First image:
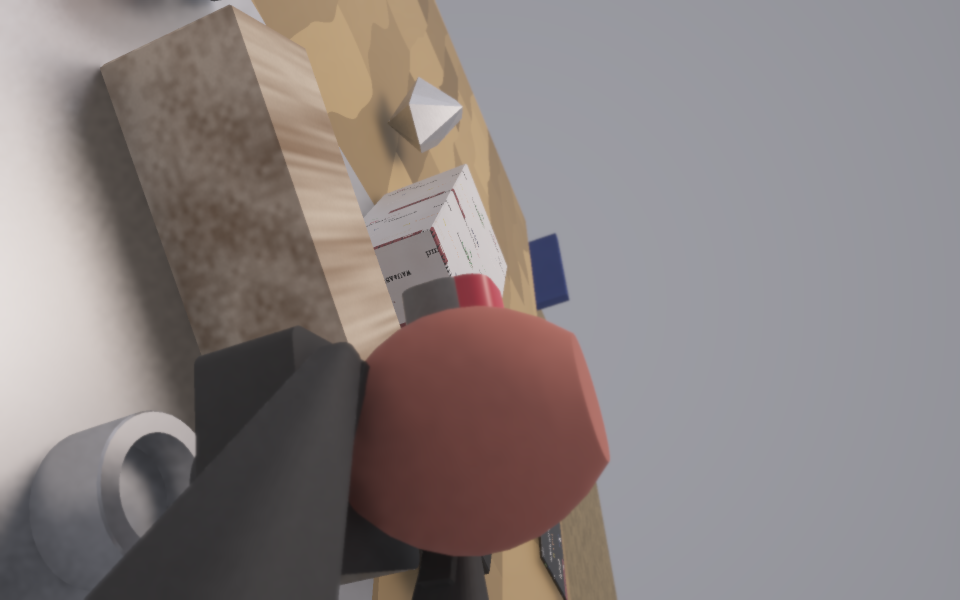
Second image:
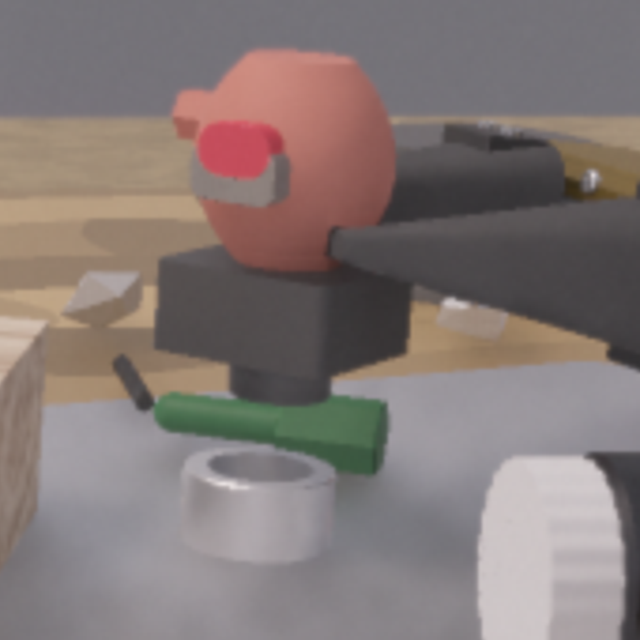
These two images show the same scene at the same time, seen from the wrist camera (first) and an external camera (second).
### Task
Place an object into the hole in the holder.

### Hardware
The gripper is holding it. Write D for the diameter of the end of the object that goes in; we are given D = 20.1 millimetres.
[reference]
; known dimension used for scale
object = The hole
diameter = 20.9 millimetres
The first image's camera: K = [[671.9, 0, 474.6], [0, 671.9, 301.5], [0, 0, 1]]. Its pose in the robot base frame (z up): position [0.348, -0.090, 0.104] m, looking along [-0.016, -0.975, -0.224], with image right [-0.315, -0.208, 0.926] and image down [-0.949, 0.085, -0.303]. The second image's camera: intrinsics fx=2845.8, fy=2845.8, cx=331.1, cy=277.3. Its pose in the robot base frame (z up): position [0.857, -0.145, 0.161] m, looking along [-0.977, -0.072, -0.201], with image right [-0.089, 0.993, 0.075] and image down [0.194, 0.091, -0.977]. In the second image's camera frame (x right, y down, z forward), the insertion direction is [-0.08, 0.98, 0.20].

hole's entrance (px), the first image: (164, 488)
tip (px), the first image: (227, 490)
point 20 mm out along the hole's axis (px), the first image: (258, 460)
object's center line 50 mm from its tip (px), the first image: (497, 420)
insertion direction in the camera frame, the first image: [-0.93, 0.30, 0.22]
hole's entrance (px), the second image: (260, 467)
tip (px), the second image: (279, 395)
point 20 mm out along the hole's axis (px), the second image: (267, 366)
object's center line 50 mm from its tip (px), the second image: (296, 137)
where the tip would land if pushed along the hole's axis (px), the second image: (274, 464)
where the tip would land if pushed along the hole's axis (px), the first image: (161, 509)

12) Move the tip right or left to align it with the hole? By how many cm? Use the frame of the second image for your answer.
left, 0.26 cm

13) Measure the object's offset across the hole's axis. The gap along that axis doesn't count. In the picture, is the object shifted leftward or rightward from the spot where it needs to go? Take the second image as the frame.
It's shifted rightward.

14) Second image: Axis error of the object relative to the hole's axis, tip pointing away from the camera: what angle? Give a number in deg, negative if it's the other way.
-1.4

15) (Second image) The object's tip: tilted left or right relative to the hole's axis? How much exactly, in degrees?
right, 0.4 degrees

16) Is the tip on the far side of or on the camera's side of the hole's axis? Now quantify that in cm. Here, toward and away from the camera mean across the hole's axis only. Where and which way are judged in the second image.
far side, 0.28 cm

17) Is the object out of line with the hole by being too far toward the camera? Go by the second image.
No

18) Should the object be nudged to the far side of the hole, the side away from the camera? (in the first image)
Yes
